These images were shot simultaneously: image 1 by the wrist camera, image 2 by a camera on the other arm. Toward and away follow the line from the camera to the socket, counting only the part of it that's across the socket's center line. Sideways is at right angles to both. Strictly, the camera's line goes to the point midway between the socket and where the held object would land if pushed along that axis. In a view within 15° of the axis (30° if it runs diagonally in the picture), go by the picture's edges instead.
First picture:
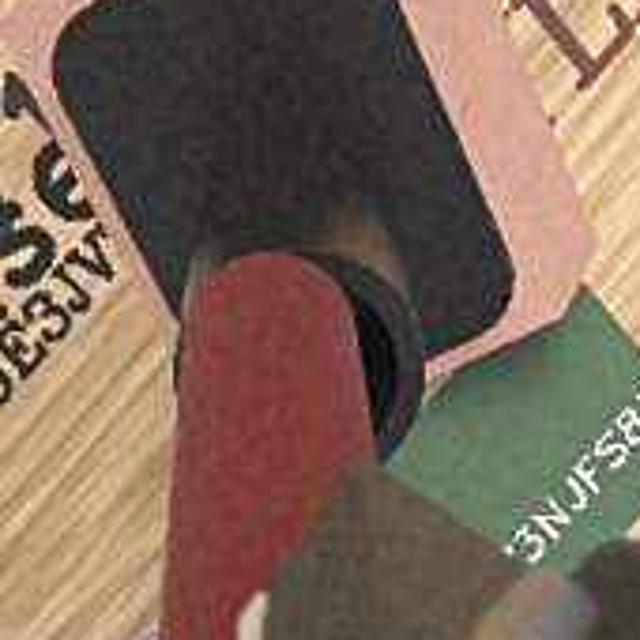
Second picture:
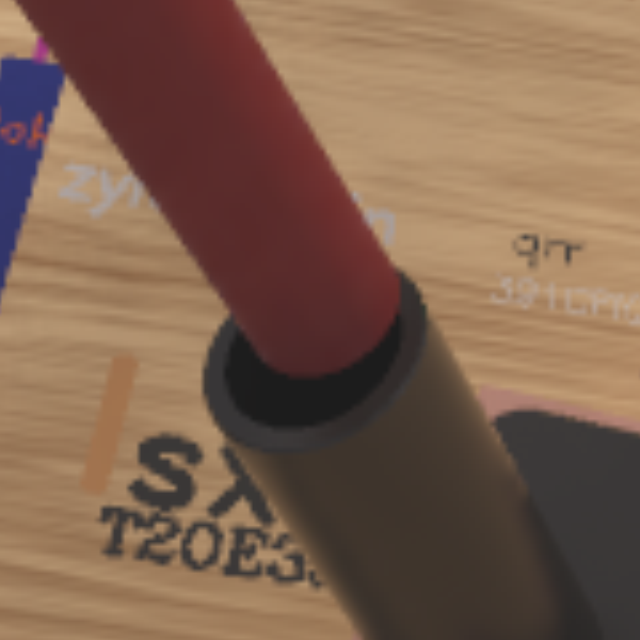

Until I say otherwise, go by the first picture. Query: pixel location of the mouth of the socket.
[299, 375]

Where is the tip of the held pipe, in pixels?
[269, 338]

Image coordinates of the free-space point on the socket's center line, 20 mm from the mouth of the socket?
[300, 441]

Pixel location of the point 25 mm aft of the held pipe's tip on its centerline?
[272, 427]

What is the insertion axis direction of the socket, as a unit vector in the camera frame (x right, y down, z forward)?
[0.00, -0.47, 0.88]

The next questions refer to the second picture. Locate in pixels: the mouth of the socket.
[312, 348]

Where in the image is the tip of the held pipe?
[325, 307]

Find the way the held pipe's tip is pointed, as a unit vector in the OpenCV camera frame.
[0.32, 0.68, 0.66]

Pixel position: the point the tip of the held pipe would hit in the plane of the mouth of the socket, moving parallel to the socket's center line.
[326, 310]

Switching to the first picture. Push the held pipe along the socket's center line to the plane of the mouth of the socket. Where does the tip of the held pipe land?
[269, 337]

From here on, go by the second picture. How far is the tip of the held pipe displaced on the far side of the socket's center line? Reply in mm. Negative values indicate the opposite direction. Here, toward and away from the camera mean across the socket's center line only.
3.5

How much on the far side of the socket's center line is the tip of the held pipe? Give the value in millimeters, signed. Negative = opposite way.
3.5

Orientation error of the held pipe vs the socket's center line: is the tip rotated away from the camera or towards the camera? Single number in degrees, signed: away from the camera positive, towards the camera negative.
1

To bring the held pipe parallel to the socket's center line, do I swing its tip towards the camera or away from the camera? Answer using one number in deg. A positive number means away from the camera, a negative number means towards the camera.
-1

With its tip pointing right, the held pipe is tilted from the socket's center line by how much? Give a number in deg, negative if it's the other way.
1

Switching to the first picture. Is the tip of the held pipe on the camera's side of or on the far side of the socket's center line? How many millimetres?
3.8 mm to the camera's side

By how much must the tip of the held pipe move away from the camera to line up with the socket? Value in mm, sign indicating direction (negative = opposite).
3.8
